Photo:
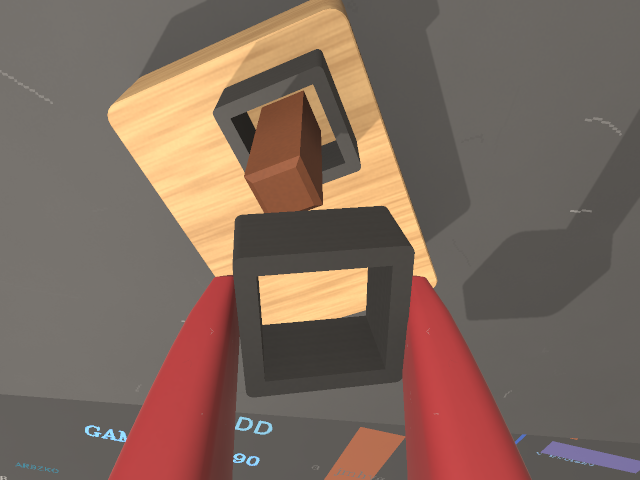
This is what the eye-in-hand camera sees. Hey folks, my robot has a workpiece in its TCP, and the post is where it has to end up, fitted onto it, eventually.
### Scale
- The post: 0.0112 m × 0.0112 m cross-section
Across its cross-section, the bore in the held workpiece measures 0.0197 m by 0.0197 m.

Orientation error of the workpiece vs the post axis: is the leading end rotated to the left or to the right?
Left

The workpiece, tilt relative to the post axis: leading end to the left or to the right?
Left

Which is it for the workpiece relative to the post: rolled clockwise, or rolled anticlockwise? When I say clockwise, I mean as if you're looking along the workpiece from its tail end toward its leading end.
Clockwise

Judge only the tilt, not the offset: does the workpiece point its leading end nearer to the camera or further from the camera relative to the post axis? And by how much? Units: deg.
Further, 8°

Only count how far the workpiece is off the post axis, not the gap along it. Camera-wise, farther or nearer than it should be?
Farther

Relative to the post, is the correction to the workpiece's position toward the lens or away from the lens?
Toward the lens
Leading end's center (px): (313, 275)
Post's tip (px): (283, 194)
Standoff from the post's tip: 11 mm
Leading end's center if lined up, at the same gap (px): (280, 226)
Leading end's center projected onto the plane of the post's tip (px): (314, 241)
